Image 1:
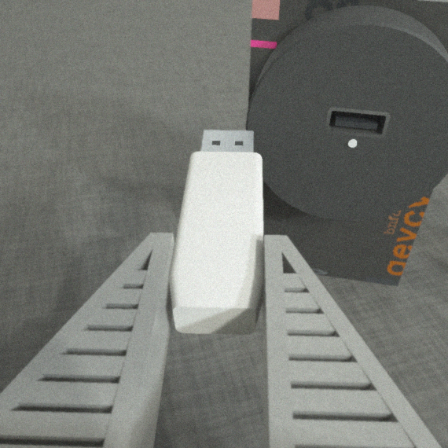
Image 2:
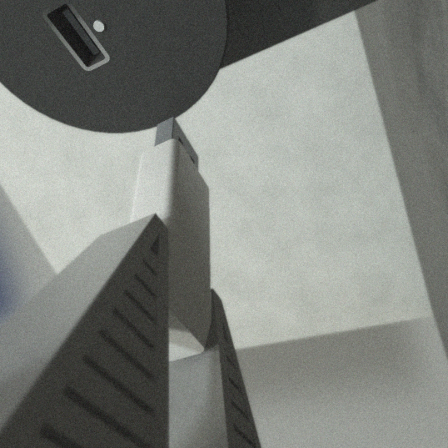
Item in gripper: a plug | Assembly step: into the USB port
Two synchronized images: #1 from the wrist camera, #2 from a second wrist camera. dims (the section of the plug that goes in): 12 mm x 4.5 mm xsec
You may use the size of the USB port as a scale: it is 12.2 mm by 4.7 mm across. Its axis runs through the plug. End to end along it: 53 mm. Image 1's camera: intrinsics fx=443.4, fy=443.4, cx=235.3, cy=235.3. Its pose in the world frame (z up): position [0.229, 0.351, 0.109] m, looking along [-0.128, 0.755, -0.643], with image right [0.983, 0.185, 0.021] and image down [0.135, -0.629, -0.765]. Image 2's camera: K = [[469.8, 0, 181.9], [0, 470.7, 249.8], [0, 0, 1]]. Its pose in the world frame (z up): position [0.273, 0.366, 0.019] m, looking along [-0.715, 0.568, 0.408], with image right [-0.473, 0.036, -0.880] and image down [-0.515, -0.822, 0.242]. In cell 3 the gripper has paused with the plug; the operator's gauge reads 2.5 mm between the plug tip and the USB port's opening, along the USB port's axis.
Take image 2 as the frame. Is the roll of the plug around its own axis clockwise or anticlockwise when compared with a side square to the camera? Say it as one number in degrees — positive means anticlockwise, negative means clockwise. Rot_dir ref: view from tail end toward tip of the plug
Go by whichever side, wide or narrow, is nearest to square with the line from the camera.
32

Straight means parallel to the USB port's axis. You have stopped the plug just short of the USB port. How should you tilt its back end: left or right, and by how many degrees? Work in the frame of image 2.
Right, 2°

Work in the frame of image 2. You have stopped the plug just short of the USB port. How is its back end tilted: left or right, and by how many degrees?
Left, 2°

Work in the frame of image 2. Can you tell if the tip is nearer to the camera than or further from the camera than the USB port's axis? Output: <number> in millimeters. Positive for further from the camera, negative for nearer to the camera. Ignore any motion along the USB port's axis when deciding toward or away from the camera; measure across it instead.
18.5

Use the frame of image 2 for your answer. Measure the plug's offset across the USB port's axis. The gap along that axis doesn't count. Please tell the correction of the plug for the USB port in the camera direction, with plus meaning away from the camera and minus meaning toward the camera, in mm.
-18.5 mm

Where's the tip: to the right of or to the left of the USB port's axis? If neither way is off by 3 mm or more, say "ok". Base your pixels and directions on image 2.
right

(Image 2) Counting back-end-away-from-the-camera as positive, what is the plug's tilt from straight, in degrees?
-10 degrees
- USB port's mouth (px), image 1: [356, 122]
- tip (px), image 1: [228, 137]
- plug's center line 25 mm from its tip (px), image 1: [223, 205]
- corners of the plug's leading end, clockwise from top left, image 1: [203, 129], [253, 130], [253, 146], [204, 145]
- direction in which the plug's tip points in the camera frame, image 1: [0.03, -0.71, 0.71]
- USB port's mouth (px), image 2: [77, 37]
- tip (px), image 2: [178, 141]
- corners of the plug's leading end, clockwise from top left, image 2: [156, 124], [174, 115], [199, 157], [182, 164]
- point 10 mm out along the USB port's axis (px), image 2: [68, 69]
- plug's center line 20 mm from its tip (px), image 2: [174, 196]
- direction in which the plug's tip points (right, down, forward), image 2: [0.03, -0.71, 0.71]
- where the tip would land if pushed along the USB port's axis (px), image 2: [178, 133]
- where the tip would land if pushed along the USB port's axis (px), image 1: [230, 133]

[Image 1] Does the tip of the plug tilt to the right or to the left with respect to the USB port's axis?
left

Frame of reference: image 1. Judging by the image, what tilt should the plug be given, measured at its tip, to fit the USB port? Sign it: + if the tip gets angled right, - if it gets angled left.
9°
